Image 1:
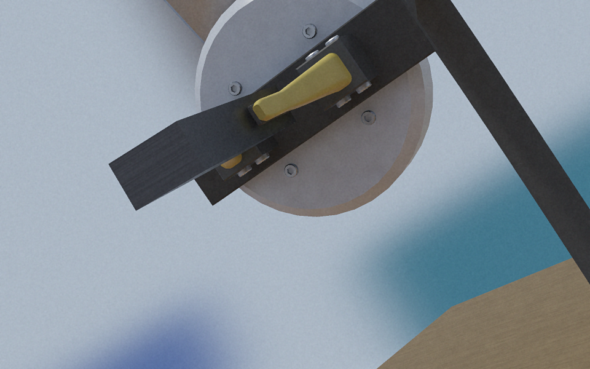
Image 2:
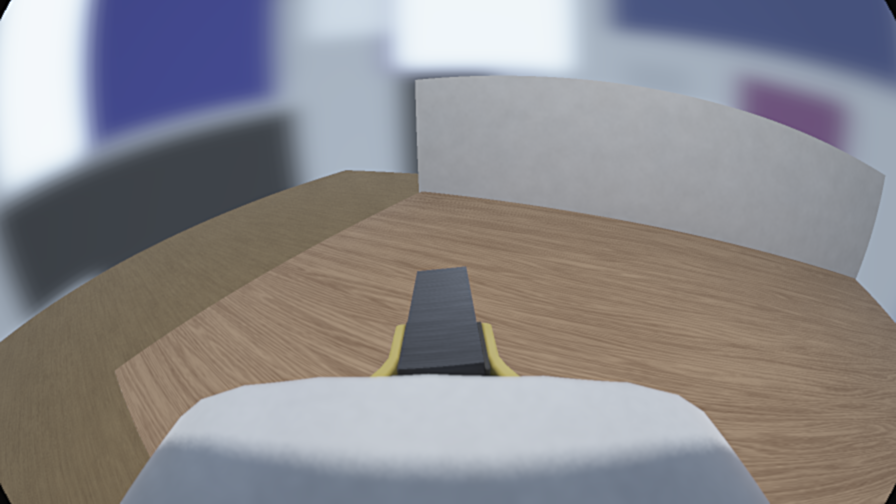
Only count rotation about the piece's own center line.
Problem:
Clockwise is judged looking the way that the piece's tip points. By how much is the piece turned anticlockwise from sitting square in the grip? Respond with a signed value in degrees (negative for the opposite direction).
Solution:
5
